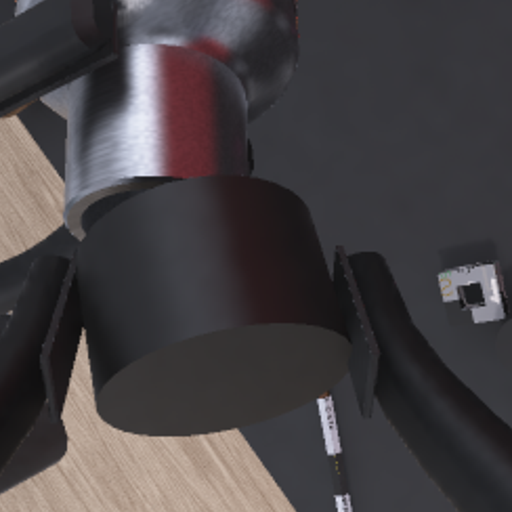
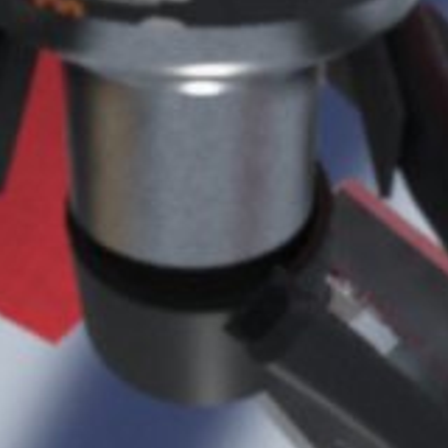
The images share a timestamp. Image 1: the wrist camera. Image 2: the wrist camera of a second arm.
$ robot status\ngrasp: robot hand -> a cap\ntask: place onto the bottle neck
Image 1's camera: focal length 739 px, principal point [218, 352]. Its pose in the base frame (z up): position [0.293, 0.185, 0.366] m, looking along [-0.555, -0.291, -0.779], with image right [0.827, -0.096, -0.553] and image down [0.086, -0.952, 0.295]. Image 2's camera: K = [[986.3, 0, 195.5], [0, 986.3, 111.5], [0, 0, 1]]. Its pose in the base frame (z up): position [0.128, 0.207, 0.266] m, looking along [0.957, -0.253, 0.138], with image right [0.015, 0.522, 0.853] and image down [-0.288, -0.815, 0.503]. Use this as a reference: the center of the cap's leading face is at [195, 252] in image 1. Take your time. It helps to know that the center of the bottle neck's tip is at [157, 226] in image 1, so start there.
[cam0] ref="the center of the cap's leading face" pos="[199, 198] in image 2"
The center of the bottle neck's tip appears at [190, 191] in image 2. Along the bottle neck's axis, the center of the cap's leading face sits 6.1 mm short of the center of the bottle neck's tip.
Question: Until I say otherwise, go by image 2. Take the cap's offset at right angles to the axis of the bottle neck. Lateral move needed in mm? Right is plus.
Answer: -1.0 mm
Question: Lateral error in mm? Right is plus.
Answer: 1.0 mm
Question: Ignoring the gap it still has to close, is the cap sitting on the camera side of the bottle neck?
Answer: No
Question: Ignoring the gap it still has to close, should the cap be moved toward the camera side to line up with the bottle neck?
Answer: Yes
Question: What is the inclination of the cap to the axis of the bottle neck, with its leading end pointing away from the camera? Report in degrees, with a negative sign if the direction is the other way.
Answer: -14
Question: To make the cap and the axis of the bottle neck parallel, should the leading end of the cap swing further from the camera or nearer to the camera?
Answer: Further
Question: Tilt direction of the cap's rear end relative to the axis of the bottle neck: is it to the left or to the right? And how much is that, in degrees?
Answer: Right, 2°
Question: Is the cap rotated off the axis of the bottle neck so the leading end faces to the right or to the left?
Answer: Left
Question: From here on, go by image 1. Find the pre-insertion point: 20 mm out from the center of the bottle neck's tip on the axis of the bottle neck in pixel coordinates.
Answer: [157, 363]
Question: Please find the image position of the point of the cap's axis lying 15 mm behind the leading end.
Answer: [218, 352]
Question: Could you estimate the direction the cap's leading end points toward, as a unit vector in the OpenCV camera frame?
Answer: [-0.20, -0.89, 0.42]
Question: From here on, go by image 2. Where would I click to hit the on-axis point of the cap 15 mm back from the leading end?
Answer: [201, 273]
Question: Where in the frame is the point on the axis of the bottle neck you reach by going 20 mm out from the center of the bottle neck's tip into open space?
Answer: [188, 327]
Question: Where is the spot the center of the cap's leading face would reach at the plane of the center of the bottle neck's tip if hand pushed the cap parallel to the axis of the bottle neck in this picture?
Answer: [200, 155]
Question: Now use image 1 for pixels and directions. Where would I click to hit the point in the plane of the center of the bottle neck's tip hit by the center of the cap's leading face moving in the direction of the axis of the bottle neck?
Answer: [195, 210]
